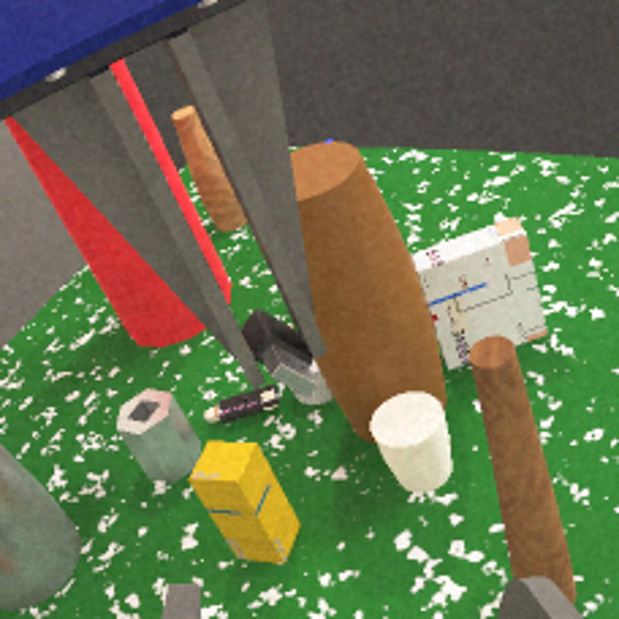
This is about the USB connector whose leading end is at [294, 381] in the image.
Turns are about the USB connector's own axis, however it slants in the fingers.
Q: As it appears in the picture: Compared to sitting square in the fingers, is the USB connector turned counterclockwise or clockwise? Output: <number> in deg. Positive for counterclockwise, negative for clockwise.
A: +32
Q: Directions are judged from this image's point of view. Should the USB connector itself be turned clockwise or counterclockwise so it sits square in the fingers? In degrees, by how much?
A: 32° clockwise
